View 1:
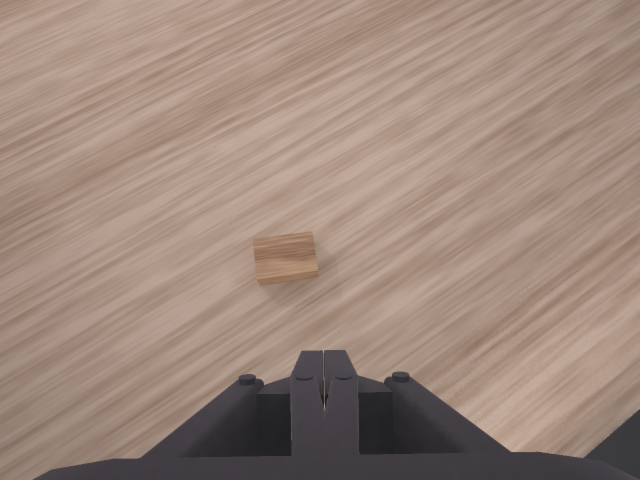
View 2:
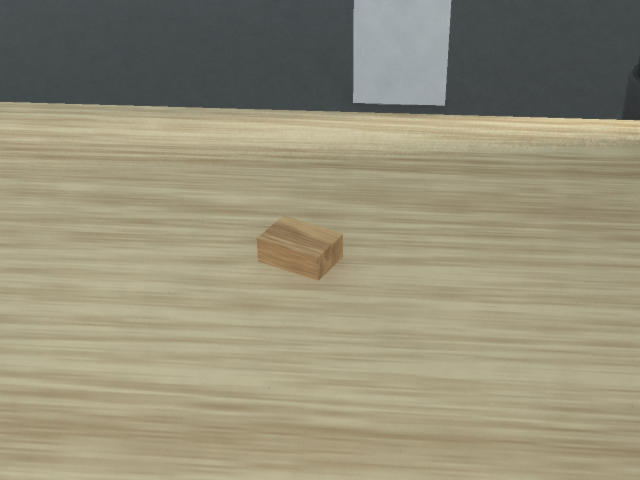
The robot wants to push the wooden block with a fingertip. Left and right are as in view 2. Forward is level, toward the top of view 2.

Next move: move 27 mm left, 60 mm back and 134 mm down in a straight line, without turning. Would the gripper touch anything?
No.
